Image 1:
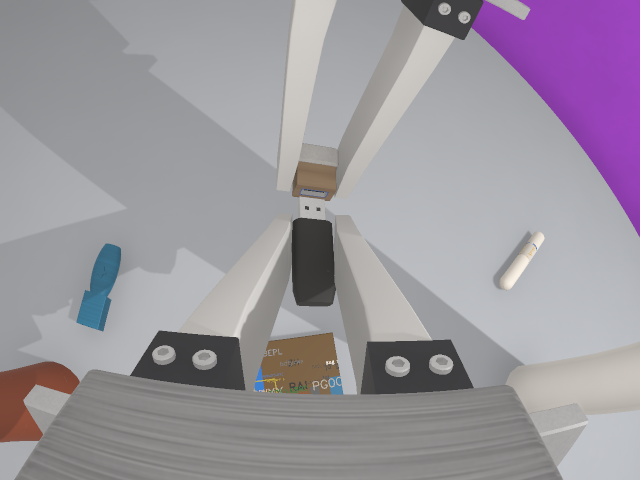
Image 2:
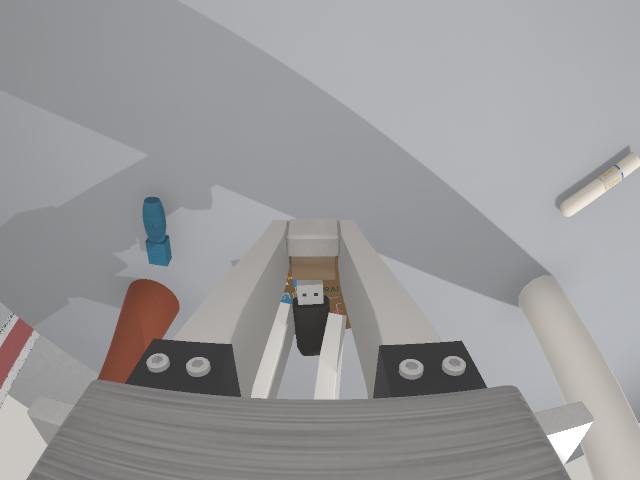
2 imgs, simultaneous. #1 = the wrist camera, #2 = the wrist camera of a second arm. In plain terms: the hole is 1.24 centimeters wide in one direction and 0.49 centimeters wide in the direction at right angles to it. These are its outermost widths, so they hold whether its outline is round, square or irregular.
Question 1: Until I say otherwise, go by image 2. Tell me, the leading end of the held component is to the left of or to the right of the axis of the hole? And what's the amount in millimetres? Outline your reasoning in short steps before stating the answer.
Tip at (309, 282), hole at (313, 271)
Gap along the axis ≈ 4.9 mm
Pushed straight in, it lands at (309, 274)
Its miss has a component of 4.4 px to the left
Scale that way ≈ 2.23 px/mm
Offset = 4.4 / 2.23 = 2.0 mm
Answer: Left, 2.0 mm
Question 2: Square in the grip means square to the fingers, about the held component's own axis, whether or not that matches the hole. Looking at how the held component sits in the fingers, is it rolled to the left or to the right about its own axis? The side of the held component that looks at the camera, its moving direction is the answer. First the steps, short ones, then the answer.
Across its tip, its midline runs from (296, 282) to (322, 281)
Square in the fingers, that would run from (297, 280) to (322, 284)
So it's rolled about 18° to the right
Answer: Right
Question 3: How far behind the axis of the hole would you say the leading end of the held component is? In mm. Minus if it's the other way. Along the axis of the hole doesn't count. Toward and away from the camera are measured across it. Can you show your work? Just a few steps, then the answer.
Image 2: tip at (309, 282), hole at (313, 271)
Image 1: tip at (310, 200), hole at (313, 193)
Let g be the gap along the axis, d the offset away from image 2's camera, and s the offset to the right in image 2
s ≈ -2.0 mm
In image 2 it looks 4.9 mm out along the axis: 0.77 g - 0.64 d - 0.01 s = 4.9
In image 1 it looks 3.2 mm out along the axis: 0.87 g + 0.48 d + 0.14 s = 3.2
Solving: g = 4.9 mm, d = -1.7 mm
Answer: -1.7
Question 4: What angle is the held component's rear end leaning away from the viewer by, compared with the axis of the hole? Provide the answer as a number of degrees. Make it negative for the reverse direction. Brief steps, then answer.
Tip at (309, 282)
30 mm back along its center line: (312, 327)
If it were straight, that would be at (310, 325)
The difference has a component of 1.4 px toward the viewer
At about 1.46 px/mm, that's 1.4 / 1.46 = 1.0 mm
Its rear end leans asin(1.0 / 30) = 2° that way, so its tip points away from the viewer
Answer: -2
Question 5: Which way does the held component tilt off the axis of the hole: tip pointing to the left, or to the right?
Left
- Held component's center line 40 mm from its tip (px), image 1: (314, 283)
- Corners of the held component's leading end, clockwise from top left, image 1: (299, 196), (324, 199), (321, 203), (297, 200)
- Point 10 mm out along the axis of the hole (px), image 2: (313, 287)
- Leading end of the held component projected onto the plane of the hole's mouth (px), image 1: (310, 190)
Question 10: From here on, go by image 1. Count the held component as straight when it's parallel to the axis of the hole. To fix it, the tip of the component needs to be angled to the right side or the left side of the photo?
It needs to be angled to the right side.
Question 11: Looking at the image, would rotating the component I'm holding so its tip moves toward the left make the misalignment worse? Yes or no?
Yes
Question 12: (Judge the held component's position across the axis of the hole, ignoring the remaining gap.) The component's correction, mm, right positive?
1.4 mm
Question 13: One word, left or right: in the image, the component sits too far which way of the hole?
left
